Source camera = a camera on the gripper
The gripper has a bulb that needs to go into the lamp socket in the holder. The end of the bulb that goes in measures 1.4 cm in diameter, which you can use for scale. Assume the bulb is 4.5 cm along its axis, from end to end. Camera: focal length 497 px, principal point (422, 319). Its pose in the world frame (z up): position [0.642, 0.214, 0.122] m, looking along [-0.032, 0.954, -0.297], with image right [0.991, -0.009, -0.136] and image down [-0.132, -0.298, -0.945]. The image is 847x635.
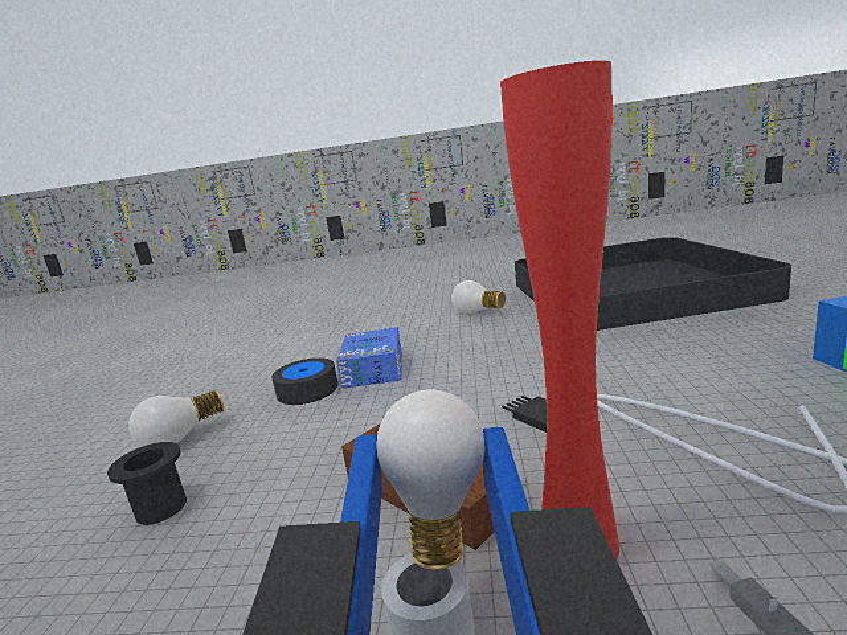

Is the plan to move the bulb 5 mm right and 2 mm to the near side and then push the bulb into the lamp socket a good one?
No. That move goes the wrong way. Tilt the bulb's tail end 5 deg left and 9 deg to the near side, pivoting on its lower end. Move the bulb 5 mm left and 2 mm to the near side. Then slide it straight in.
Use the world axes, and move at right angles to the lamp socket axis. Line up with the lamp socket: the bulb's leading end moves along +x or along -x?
-x
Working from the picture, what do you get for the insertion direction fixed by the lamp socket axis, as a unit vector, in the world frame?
[0.00, 0.00, -1.00]
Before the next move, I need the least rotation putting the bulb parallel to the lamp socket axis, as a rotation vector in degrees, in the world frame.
[10, -4, 0]
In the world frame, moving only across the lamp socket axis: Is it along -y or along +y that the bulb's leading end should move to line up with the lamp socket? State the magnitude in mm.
2 mm -y
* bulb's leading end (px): (437, 554)
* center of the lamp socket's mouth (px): (424, 582)
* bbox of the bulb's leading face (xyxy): [412, 540, 462, 570]
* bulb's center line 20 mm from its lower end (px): (432, 483)
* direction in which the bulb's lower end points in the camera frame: [0.06, 0.99, 0.13]
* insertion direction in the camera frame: [0.14, 0.95, 0.30]
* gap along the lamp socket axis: 6 mm
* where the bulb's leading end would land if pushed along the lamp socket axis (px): (440, 573)
